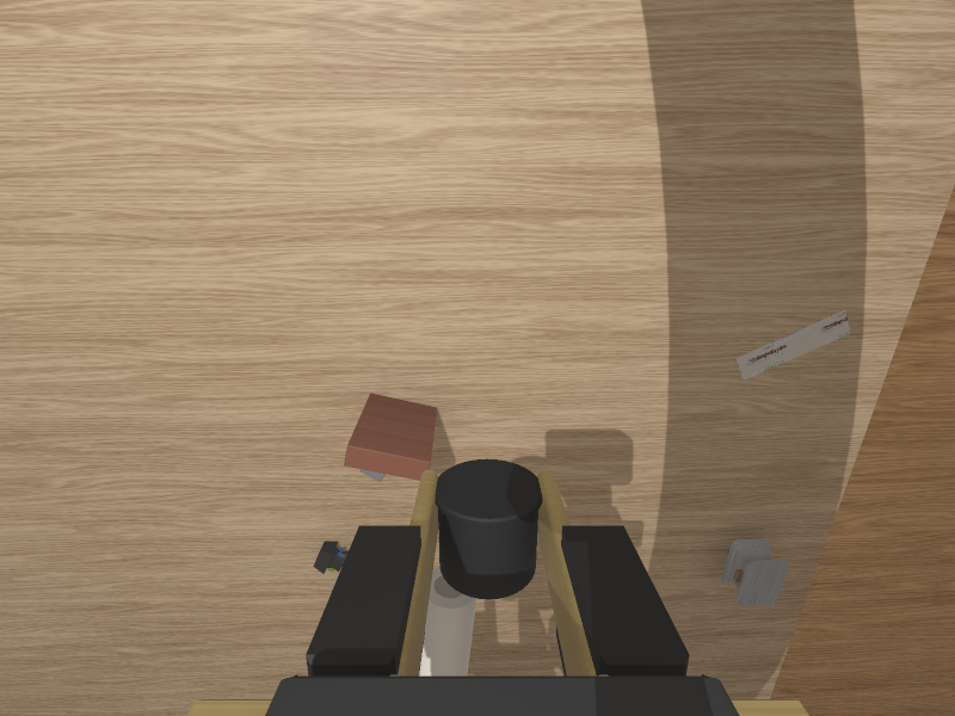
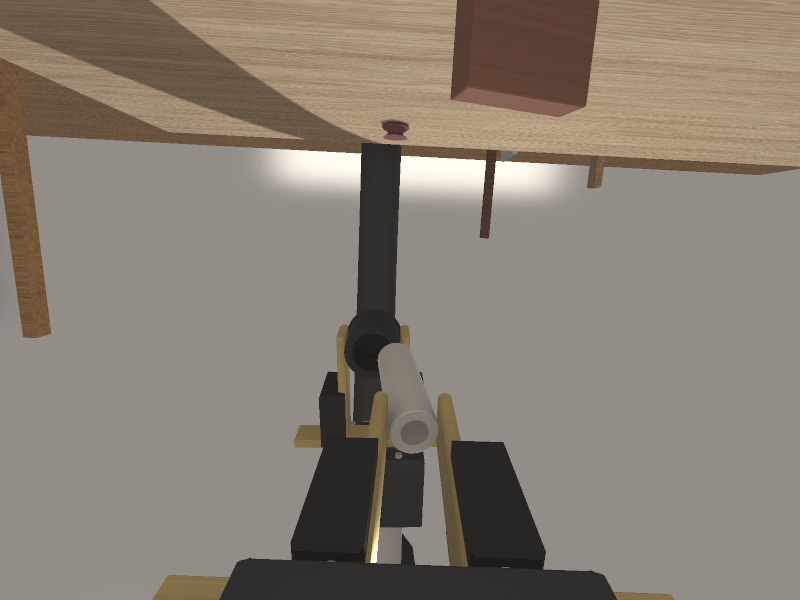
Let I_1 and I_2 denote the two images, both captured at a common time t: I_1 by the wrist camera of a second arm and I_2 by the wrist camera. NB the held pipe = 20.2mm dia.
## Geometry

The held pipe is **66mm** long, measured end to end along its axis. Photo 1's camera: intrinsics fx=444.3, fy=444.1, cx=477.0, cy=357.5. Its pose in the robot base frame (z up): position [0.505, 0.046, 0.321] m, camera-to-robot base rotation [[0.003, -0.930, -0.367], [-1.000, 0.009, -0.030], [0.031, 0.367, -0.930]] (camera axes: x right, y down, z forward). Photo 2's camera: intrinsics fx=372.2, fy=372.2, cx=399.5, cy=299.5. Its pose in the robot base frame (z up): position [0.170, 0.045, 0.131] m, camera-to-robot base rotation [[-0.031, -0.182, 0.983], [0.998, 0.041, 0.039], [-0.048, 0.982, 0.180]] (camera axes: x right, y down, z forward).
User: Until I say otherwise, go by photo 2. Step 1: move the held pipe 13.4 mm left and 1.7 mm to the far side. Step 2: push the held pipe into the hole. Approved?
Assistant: Not yet. Swing the held pipe's tail end 6° left, pivoting on its leading end. Then make that move, and guide it straight in.
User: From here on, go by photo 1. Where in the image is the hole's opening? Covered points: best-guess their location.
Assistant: (487, 561)
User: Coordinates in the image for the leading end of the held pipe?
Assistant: (449, 585)
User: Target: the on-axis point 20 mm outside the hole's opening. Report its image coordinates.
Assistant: (487, 607)
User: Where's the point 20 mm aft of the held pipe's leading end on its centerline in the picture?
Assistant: (445, 630)
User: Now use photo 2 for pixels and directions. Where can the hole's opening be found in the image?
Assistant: (372, 352)
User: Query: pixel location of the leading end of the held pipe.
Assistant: (395, 359)
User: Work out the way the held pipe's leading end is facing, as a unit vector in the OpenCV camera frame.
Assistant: [-0.13, -0.29, 0.95]
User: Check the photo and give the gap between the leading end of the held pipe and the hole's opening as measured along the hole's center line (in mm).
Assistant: 11.9 mm
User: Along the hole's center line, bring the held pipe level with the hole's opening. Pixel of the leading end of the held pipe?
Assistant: (395, 350)
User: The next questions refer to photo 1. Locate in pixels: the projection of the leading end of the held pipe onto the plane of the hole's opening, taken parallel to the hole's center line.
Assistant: (449, 558)
